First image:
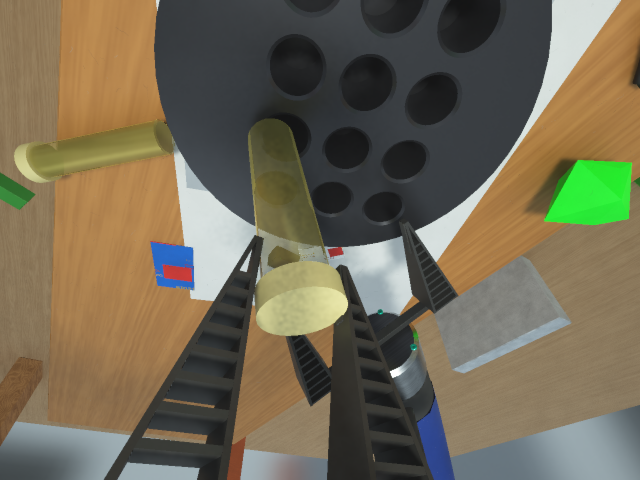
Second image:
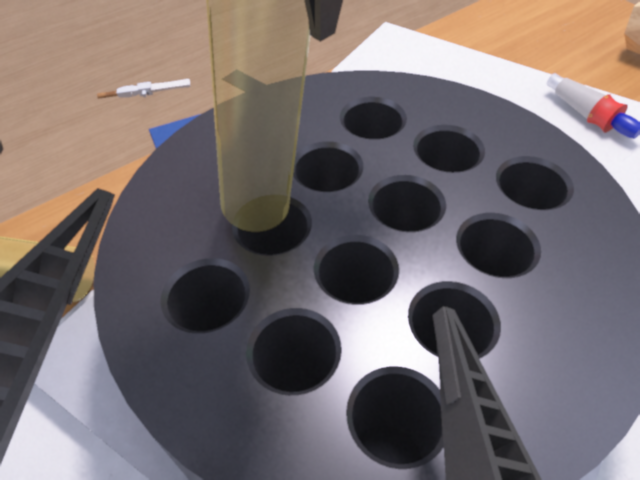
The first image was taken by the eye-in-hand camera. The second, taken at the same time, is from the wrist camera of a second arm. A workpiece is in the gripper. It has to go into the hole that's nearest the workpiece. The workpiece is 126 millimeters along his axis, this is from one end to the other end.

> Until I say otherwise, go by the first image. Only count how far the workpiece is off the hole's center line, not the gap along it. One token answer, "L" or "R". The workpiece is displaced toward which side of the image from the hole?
L

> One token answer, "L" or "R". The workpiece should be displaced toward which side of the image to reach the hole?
R

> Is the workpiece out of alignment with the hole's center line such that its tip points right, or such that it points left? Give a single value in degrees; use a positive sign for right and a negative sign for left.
-11

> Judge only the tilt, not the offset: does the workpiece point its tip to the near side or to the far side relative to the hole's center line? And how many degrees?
near side, 1 deg

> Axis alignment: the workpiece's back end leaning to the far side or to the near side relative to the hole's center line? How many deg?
far side, 1 deg
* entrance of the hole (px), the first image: [285, 138]
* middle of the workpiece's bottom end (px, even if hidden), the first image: [270, 139]
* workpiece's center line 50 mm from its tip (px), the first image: [279, 187]
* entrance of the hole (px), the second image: [272, 223]
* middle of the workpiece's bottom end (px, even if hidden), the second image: [255, 203]
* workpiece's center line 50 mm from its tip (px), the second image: [257, 121]
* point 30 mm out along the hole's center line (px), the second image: [264, 173]
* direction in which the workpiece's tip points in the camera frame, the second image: [-0.13, 0.51, 0.85]
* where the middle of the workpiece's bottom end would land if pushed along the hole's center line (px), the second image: [256, 213]
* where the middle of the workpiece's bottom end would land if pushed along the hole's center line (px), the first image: [271, 134]

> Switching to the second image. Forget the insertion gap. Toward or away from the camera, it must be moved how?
Toward the camera

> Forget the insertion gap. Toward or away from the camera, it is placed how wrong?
Too far away from the camera

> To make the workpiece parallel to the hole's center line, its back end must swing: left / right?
left

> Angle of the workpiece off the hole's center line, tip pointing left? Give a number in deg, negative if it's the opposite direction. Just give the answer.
7

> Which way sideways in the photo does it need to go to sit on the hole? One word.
right
